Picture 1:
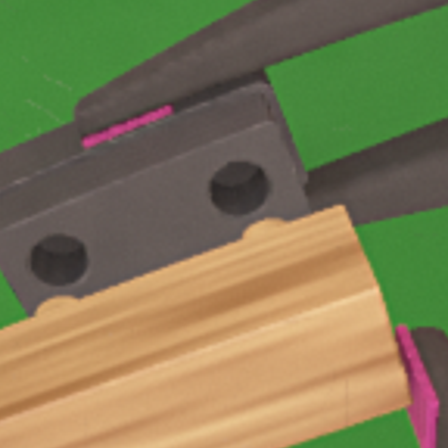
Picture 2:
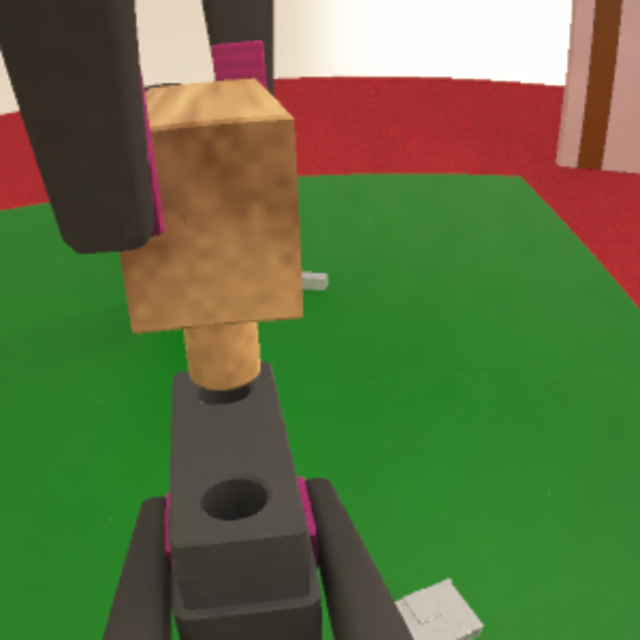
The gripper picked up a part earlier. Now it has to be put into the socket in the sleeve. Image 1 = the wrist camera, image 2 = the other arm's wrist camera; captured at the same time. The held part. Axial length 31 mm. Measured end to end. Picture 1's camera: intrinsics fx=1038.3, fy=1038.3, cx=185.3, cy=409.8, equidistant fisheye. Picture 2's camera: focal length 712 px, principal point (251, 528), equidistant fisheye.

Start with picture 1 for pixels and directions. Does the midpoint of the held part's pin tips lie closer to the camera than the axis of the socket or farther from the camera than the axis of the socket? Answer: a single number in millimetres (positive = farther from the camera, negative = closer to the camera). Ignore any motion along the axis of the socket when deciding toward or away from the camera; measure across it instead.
-2

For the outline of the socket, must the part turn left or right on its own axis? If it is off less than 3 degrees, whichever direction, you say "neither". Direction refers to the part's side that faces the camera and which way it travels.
neither

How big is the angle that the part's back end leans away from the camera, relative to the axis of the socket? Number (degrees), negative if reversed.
-1

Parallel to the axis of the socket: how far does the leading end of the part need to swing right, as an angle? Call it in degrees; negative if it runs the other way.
0

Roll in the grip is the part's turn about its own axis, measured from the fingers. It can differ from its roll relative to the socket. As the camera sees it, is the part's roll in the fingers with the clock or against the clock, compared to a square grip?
against the clock

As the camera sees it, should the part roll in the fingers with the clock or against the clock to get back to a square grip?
with the clock
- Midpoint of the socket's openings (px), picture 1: (147, 226)
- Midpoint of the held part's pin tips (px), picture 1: (165, 282)
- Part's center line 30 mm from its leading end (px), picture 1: (179, 420)
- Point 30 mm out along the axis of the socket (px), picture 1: (158, 339)
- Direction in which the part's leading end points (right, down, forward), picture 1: [-0.07, -0.61, 0.79]
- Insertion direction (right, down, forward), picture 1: [-0.08, -0.62, 0.78]
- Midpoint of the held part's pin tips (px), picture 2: (222, 324)
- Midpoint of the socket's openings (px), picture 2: (228, 436)
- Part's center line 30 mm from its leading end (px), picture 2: (201, 103)
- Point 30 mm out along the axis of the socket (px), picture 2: (204, 246)
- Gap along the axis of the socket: 19 mm
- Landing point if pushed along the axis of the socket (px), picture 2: (236, 443)
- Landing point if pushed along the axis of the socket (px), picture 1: (157, 215)
